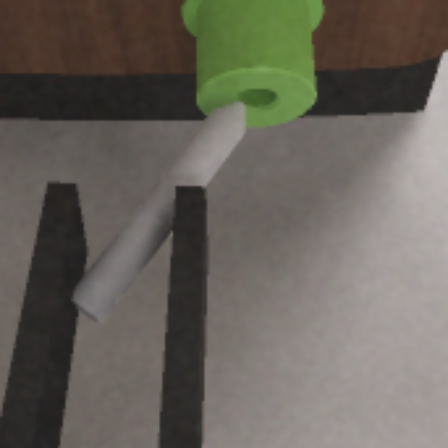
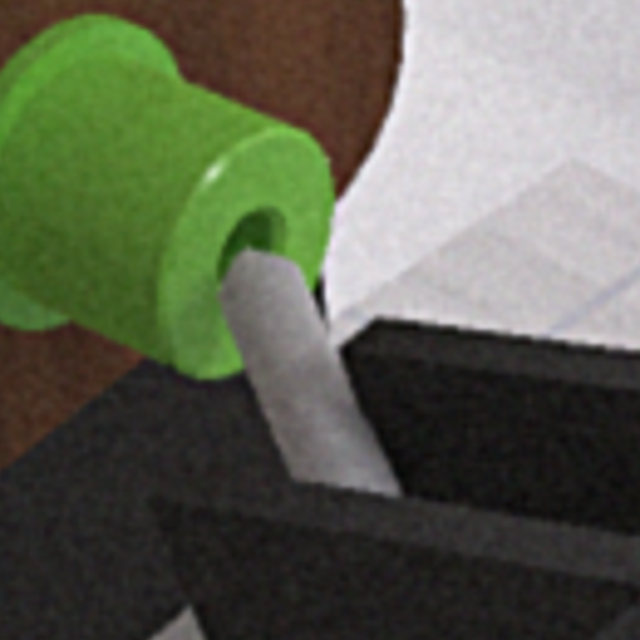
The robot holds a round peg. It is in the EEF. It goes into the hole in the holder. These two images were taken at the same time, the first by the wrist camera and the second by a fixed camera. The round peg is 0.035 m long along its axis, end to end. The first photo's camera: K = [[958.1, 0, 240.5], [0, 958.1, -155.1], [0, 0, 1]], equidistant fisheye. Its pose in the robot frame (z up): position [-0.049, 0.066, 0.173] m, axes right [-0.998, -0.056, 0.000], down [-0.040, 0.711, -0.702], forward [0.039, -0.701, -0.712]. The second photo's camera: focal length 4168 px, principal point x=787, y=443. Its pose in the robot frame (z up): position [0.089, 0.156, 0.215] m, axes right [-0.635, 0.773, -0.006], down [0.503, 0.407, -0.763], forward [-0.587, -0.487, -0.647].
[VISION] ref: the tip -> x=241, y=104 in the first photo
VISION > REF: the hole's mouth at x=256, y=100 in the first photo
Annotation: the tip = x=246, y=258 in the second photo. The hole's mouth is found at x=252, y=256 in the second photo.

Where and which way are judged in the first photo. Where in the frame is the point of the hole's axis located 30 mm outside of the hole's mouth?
x=265, y=309

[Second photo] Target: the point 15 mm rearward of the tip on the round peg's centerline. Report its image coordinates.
x=314, y=412

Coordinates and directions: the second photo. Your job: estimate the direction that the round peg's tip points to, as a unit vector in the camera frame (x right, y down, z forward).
[-0.35, -0.63, 0.69]

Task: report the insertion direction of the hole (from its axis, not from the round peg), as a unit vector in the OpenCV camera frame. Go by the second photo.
[-0.82, -0.36, 0.44]

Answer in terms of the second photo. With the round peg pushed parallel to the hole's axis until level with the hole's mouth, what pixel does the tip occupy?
x=226, y=249

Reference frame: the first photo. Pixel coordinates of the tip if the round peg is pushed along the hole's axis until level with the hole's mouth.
x=240, y=94

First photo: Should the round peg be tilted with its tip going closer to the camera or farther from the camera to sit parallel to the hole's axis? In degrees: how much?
1° farther

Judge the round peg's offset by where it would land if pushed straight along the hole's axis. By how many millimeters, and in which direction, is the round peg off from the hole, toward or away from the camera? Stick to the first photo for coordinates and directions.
2 mm toward the camera

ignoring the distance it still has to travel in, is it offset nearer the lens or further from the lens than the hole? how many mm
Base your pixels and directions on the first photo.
nearer the lens, 2 mm

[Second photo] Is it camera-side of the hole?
Yes.

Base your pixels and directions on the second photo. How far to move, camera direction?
3 mm away from the camera.
